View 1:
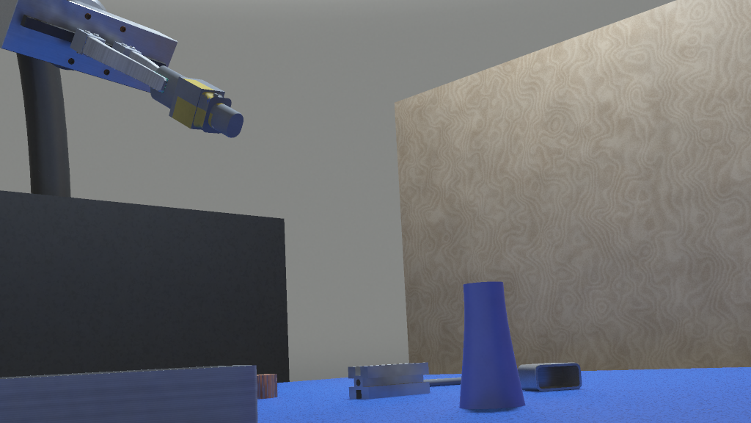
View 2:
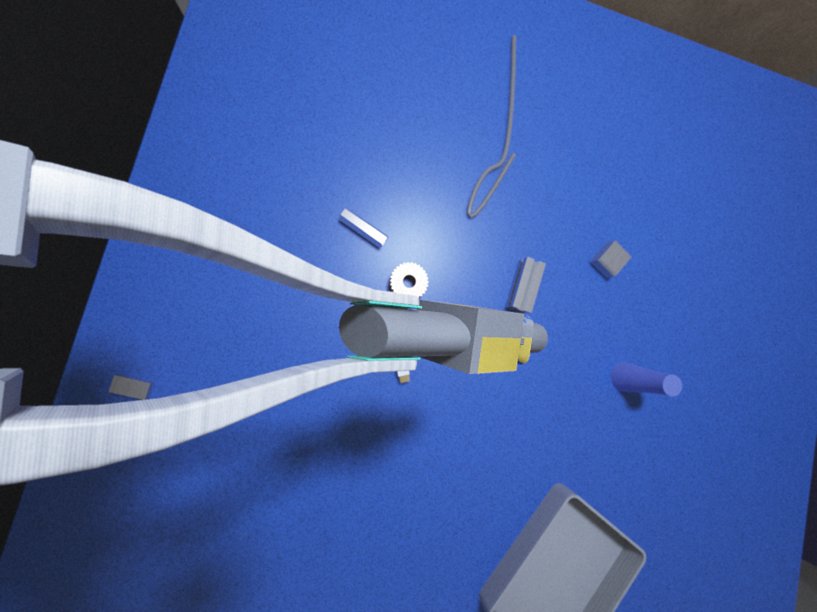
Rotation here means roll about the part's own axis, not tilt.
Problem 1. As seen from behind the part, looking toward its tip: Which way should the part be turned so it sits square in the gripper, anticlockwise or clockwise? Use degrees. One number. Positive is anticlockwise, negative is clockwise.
8.2
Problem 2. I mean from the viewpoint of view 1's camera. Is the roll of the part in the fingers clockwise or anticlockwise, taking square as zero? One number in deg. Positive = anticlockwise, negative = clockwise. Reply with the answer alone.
8.2
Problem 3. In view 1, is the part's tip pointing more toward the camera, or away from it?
Toward
